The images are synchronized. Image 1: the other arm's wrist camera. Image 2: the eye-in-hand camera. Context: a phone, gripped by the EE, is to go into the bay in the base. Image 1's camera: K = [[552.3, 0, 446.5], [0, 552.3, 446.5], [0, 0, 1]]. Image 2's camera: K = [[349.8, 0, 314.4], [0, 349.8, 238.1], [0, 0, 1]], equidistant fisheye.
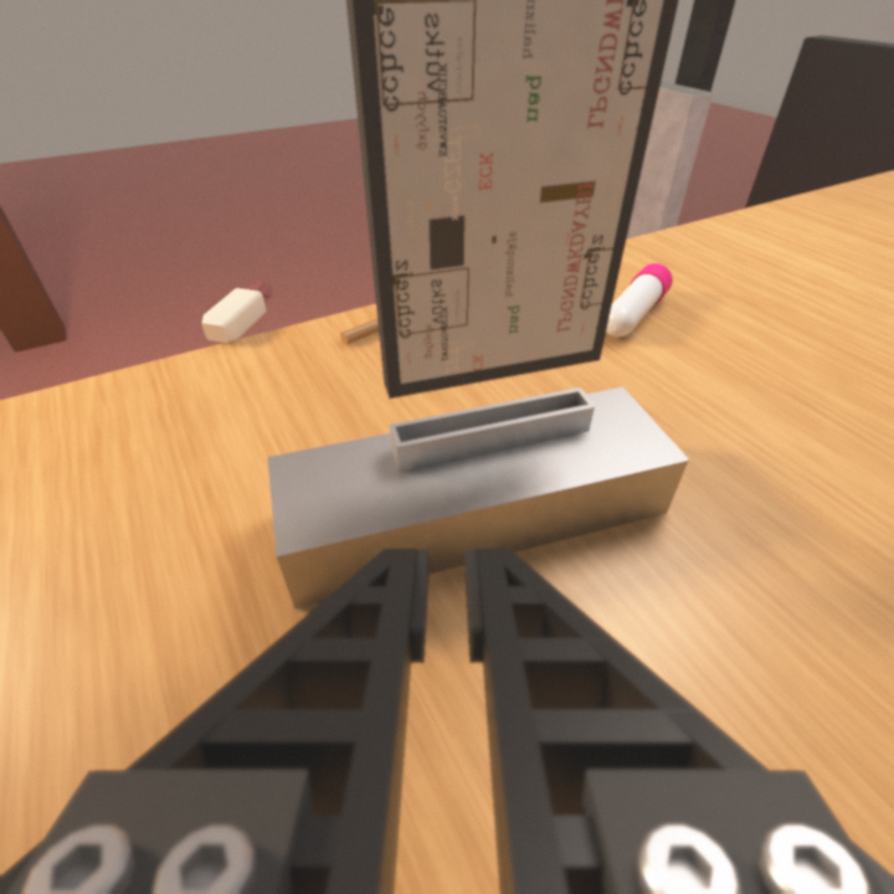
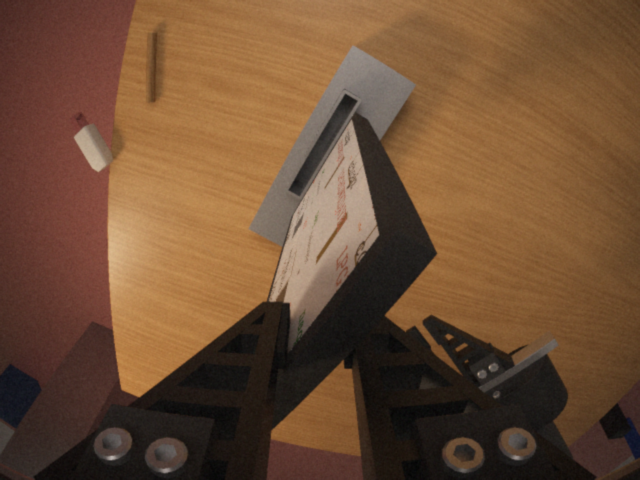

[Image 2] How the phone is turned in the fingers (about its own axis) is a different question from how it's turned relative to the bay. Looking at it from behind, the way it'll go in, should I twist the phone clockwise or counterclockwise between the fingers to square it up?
counterclockwise
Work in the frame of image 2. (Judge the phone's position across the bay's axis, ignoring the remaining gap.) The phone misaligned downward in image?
Yes
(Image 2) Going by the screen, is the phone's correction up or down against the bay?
The correction is up on the screen.
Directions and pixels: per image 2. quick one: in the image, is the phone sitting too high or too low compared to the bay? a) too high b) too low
b
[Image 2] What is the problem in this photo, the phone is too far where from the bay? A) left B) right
B
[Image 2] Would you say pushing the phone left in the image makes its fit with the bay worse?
No
